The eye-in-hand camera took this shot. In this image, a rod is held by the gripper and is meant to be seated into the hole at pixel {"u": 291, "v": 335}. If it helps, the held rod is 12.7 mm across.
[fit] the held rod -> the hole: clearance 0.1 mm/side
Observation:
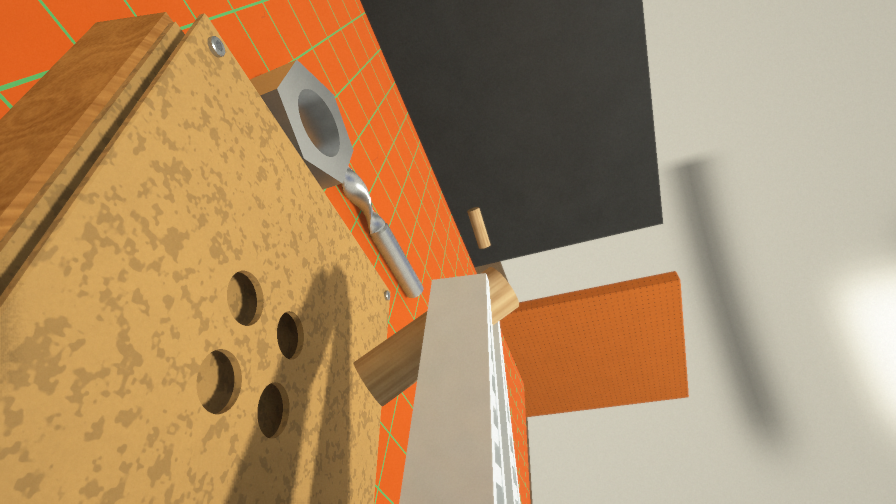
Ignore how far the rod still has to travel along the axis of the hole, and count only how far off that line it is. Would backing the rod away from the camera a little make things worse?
No
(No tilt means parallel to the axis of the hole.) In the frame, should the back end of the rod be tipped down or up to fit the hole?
down
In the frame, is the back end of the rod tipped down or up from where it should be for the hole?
up
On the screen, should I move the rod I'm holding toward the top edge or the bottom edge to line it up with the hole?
top
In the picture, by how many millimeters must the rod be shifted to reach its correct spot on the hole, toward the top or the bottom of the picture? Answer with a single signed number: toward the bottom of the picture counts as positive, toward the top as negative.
-14.4 mm
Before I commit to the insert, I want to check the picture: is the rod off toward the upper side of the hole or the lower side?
It's off toward the lower side in the picture.
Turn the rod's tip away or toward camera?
away
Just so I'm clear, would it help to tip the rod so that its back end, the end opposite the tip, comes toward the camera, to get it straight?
Yes
